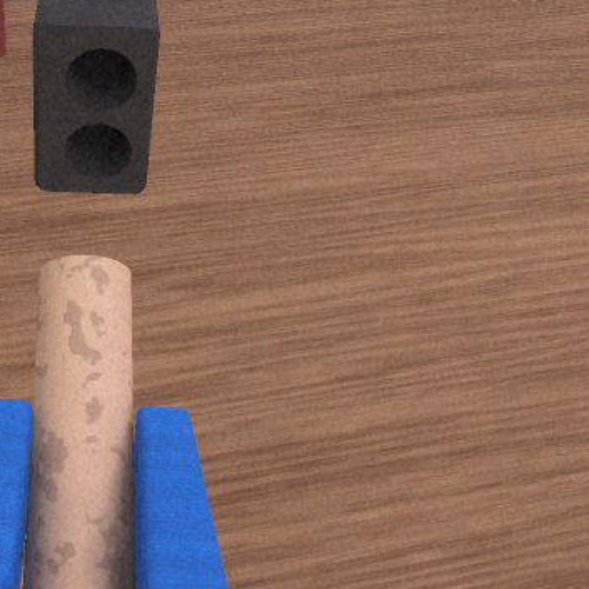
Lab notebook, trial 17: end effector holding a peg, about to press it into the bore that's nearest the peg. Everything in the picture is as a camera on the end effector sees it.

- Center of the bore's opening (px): (101, 80)
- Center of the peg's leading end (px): (85, 274)
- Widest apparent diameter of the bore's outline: 72 px
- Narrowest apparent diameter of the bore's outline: 62 px
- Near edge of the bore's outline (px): (102, 48)
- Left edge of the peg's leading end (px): (39, 273)
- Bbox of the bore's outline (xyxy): [65, 48, 137, 111]
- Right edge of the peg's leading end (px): (131, 275)
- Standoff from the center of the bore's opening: 62.3 mm
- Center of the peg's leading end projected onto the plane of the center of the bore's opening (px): (93, 71)
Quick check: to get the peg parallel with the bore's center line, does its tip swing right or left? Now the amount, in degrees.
Right, 1 degree
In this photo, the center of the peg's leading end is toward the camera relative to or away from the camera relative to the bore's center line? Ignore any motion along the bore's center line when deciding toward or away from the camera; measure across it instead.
Toward
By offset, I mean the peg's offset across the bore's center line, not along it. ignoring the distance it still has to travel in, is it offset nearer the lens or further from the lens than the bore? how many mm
nearer the lens, 2.3 mm
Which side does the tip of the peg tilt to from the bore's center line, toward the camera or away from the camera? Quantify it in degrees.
Toward, 22 degrees
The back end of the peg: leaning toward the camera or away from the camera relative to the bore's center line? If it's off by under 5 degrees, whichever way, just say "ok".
Away
